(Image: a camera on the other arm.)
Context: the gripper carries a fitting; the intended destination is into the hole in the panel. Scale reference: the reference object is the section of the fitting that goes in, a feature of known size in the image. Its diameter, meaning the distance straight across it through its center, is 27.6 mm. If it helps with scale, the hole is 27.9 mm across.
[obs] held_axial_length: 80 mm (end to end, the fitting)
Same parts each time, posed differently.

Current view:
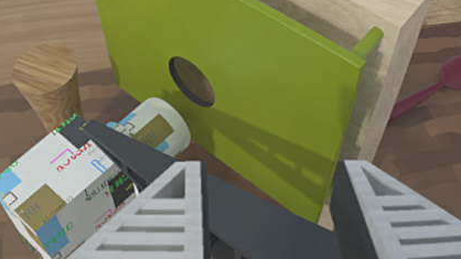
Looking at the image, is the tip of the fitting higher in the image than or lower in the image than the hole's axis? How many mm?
lower, 6 mm

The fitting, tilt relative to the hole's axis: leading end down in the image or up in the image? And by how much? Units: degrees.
down, 0.9 degrees

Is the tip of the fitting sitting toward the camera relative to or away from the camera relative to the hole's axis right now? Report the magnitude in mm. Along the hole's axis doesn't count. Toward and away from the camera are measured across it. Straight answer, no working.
away, 10 mm
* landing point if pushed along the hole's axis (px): (193, 99)

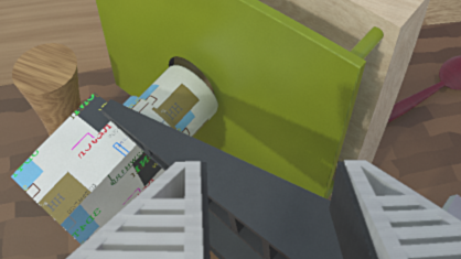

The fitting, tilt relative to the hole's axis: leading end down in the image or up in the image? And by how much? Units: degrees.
up, 4.5 degrees

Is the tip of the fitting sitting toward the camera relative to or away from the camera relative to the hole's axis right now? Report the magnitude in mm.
toward, 7 mm
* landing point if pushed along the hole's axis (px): (201, 82)

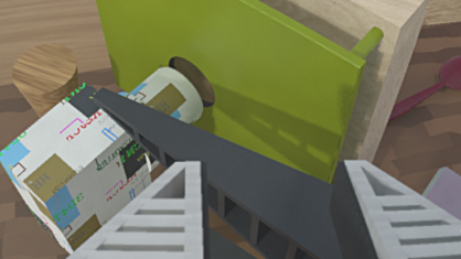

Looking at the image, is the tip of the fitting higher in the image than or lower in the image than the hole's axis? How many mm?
0 mm

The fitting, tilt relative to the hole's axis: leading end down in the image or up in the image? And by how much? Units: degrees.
0.0 degrees

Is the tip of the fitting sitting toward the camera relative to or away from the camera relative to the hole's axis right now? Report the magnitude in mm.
0 mm
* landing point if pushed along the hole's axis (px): (191, 82)

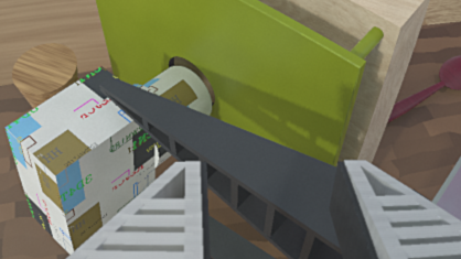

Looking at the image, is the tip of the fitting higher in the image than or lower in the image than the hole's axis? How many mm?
lower, 3 mm

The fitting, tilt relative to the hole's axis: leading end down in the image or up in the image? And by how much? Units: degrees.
down, 5.0 degrees

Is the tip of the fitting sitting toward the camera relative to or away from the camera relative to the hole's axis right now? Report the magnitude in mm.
toward, 2 mm
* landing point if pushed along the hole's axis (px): (196, 86)

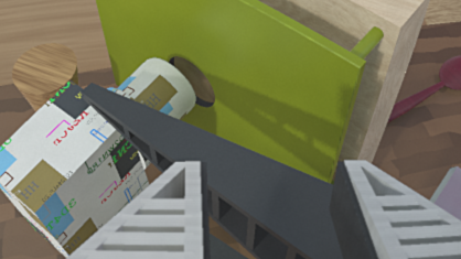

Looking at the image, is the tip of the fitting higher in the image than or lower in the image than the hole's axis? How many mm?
higher, 6 mm

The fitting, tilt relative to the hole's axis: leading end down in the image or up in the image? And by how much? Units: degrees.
up, 4.3 degrees

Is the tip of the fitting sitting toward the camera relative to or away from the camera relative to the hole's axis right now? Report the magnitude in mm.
toward, 10 mm
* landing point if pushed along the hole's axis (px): (190, 65)

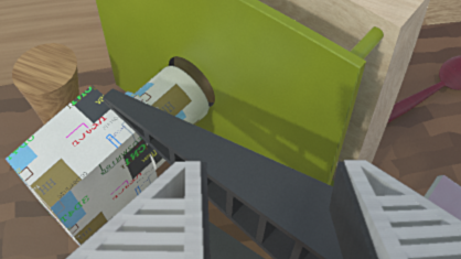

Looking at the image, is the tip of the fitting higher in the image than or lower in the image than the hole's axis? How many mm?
lower, 1 mm

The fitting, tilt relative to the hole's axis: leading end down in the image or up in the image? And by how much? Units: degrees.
up, 0.2 degrees

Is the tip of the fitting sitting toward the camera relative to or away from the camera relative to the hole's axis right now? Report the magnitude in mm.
away, 2 mm
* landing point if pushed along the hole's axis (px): (191, 86)

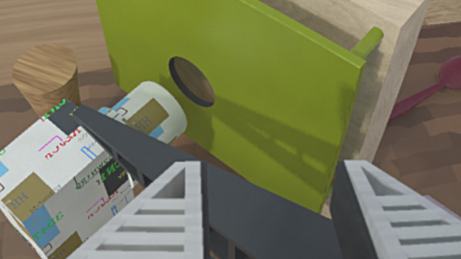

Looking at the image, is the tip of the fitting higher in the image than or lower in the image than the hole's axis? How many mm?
0 mm

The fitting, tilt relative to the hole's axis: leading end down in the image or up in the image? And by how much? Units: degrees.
0.0 degrees

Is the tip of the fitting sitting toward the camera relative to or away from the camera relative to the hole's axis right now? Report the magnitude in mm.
0 mm
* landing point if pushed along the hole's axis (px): (191, 82)

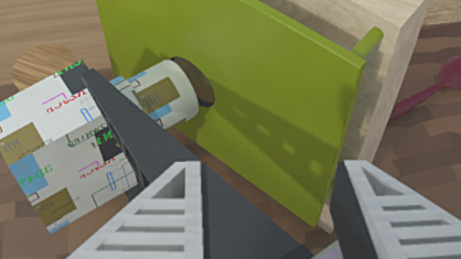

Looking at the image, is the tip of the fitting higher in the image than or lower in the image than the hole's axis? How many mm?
higher, 1 mm

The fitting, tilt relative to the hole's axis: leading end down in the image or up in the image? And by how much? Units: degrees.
down, 12.1 degrees

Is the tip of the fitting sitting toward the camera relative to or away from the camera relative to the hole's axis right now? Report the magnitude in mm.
toward, 2 mm
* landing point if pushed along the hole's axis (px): (190, 79)
